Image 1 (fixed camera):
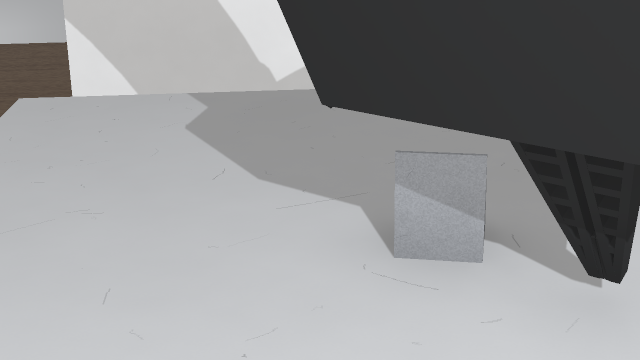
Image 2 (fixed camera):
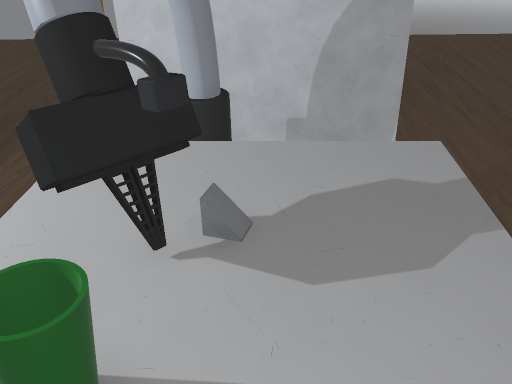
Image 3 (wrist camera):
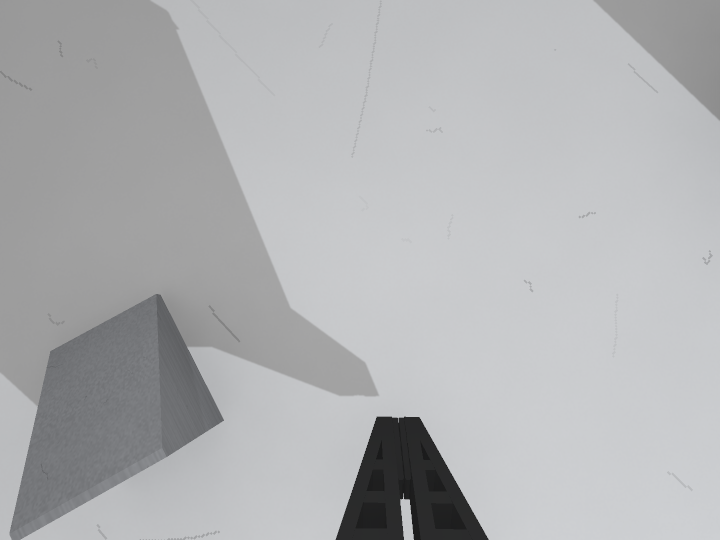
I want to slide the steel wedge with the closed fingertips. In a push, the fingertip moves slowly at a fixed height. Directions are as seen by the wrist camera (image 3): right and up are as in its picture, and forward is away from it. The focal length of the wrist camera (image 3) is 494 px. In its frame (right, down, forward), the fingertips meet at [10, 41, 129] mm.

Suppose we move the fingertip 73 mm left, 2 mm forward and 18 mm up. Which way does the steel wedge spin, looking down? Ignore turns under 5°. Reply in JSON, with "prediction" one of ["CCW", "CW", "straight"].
{"prediction": "CCW"}

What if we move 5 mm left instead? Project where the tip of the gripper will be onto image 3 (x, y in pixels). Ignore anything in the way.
[377, 426]

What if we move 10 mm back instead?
[400, 439]
